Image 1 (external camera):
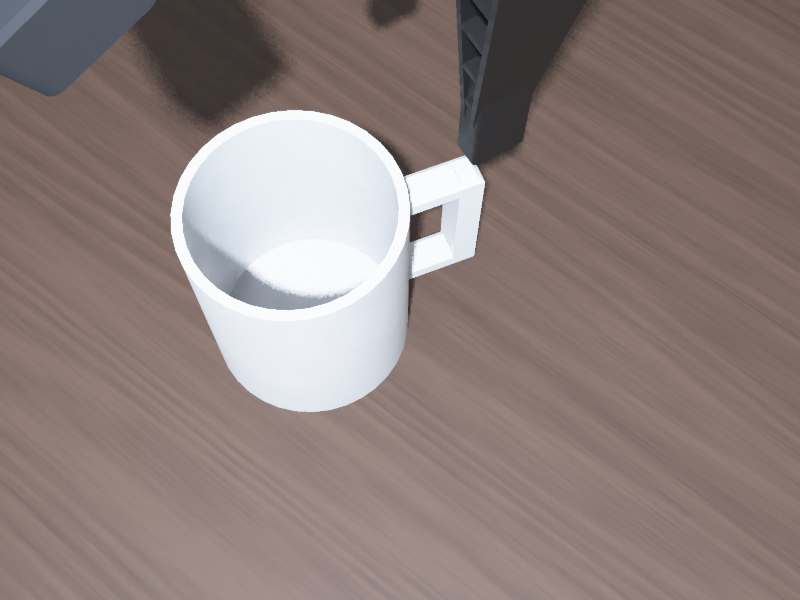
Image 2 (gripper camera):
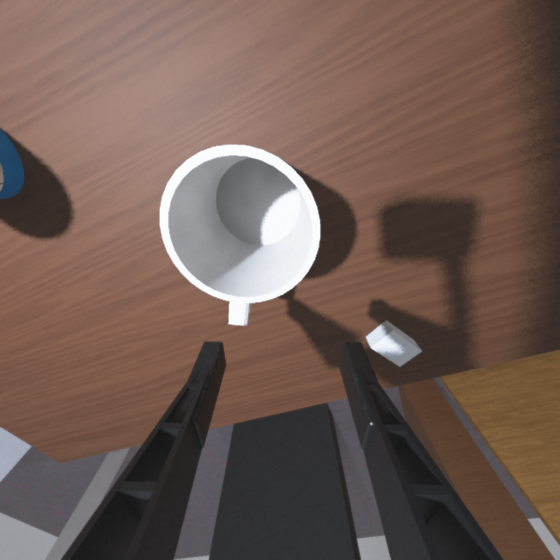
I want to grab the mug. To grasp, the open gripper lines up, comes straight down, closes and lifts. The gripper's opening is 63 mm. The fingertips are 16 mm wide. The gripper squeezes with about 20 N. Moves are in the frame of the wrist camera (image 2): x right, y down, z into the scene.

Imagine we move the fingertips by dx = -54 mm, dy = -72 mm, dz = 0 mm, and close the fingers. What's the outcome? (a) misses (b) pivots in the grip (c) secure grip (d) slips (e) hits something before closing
c

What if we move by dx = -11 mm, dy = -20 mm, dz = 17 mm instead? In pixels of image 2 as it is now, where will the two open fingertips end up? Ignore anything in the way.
[213, 312] and [315, 312]

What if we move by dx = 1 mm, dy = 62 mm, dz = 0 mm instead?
[226, 467] and [341, 468]
